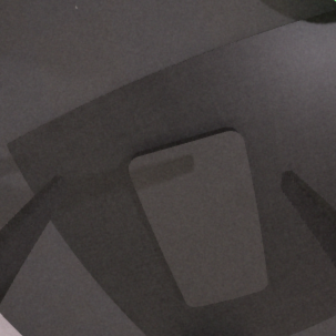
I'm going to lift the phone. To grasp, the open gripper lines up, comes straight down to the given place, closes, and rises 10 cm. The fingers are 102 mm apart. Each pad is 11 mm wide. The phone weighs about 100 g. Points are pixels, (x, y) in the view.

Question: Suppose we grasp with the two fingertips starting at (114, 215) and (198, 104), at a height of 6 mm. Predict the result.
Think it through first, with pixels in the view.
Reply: Way in: clear.
The fingers overlap it by 4 mm from their tips.
They meet a corner or a slope.
That's too steep for friction to hold.
Answer: It slips out as the fingers close.
